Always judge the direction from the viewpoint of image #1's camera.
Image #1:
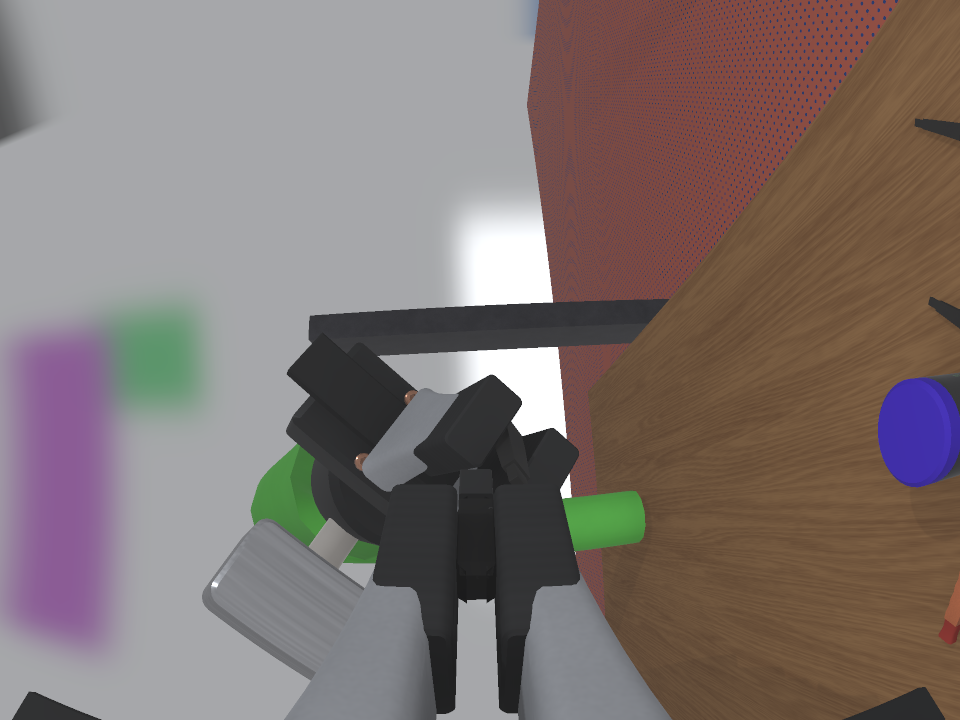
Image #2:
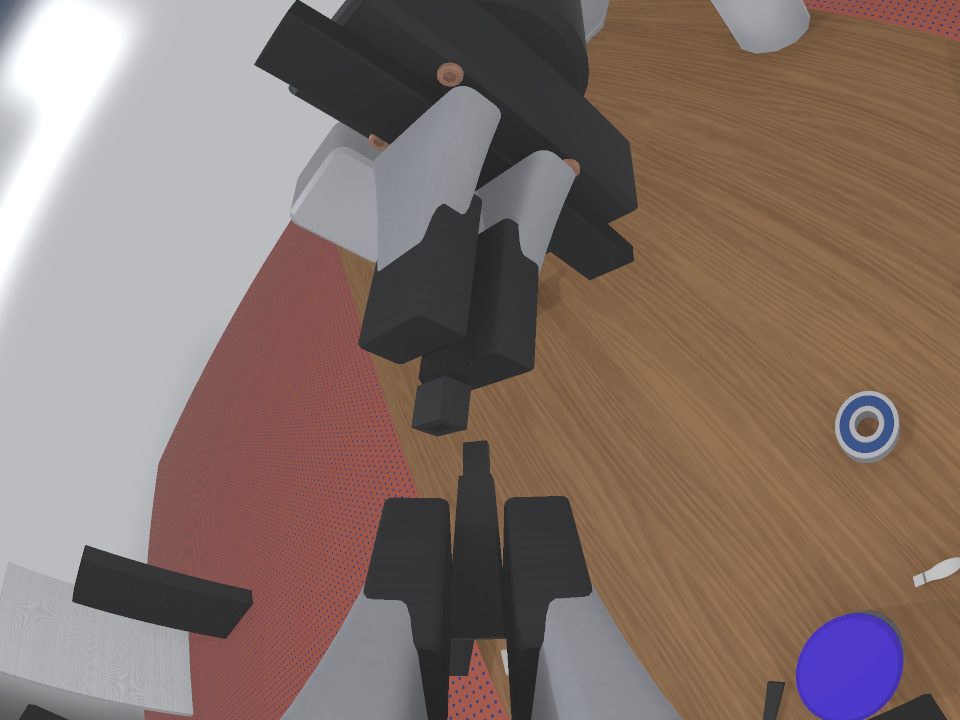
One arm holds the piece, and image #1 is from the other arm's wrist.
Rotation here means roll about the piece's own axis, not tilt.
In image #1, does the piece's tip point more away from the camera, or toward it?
toward
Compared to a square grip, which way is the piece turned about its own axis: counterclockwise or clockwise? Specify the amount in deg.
clockwise, 12°
